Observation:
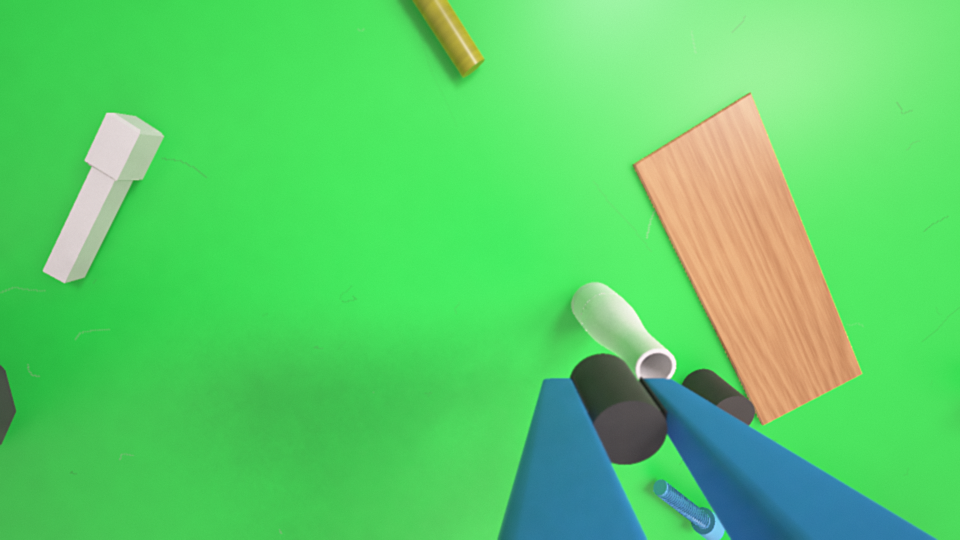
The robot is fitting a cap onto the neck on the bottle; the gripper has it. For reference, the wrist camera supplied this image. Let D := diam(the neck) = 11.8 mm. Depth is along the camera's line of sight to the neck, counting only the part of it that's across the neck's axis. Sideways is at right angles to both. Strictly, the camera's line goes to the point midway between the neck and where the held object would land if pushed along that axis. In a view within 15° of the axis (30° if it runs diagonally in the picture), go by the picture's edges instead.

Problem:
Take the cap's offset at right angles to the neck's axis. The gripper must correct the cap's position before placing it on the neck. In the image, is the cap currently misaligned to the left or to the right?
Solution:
To the left

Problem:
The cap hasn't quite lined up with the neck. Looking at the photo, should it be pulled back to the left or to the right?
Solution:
It should be pulled back to the right.

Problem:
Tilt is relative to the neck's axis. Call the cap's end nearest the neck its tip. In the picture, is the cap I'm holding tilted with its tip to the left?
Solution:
No

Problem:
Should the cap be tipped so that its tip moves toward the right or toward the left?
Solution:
Its tip should move toward the left.

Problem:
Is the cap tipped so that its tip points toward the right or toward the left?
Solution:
Its tip points toward the right.
